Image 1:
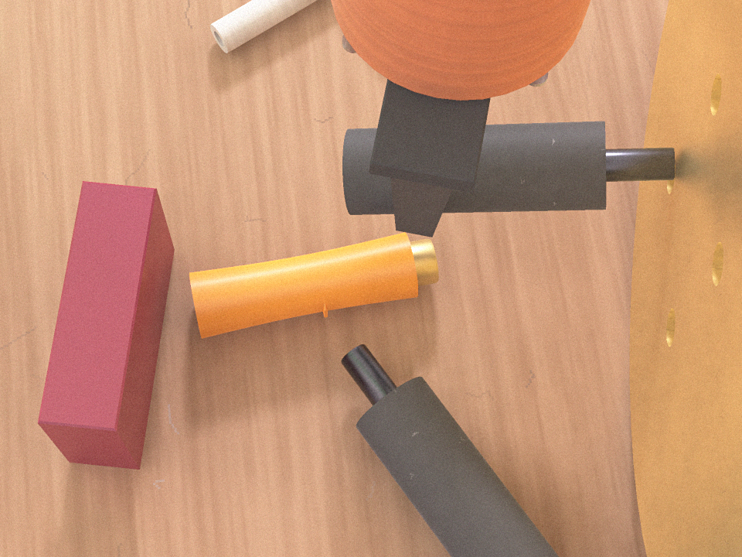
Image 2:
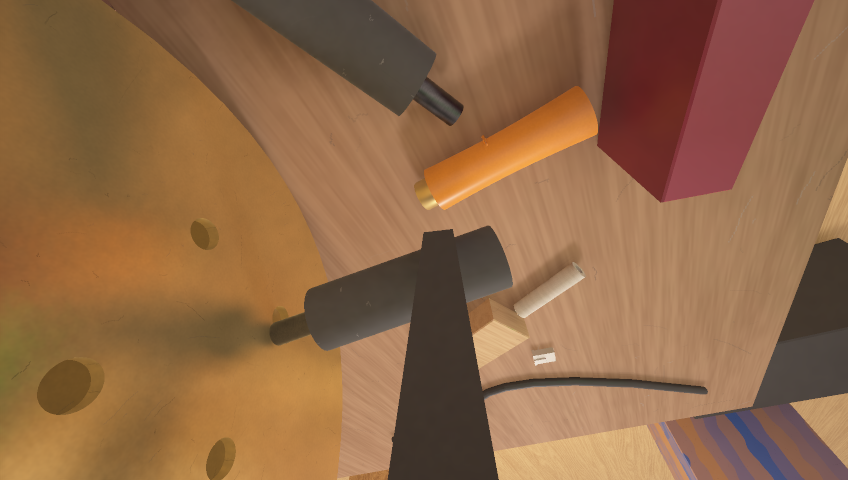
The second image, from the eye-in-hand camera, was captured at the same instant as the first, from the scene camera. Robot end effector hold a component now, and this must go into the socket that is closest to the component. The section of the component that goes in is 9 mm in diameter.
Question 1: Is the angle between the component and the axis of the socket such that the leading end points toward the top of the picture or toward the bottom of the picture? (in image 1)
up
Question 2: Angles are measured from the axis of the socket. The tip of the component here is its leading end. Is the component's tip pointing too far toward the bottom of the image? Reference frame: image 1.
No
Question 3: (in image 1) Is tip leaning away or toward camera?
toward
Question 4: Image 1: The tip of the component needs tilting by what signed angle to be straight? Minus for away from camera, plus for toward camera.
-8°
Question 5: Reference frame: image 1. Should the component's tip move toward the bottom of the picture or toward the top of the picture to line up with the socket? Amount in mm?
down, 3 mm
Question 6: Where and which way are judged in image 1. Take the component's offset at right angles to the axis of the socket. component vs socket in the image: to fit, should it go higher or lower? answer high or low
low
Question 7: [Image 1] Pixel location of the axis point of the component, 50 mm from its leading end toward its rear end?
[489, 168]
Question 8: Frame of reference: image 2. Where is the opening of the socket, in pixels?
[280, 318]
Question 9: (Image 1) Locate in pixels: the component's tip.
[674, 163]
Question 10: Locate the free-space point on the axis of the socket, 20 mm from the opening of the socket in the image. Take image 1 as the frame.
[599, 169]
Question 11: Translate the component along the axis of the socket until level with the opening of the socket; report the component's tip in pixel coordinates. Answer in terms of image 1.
[677, 163]
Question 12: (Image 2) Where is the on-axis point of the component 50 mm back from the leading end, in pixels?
[399, 291]
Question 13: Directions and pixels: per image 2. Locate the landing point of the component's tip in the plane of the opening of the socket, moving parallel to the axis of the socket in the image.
[274, 334]
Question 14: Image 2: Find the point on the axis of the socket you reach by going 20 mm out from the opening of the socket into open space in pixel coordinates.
[326, 310]
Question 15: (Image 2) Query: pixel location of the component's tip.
[276, 334]
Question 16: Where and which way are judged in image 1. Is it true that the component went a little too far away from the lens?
No
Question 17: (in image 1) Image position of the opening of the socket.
[671, 175]
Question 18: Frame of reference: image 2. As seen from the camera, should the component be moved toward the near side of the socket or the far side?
far
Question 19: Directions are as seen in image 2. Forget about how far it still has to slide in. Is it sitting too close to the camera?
Yes
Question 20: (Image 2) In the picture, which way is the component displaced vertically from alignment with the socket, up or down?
Down
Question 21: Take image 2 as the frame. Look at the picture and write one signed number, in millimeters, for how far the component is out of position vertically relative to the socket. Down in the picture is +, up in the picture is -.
+6 mm
